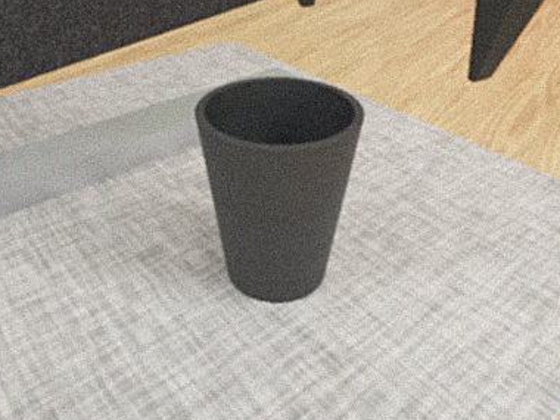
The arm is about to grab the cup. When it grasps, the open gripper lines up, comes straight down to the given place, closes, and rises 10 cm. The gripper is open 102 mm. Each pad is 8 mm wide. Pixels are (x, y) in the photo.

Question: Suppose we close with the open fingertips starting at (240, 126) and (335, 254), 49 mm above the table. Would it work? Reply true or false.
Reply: true
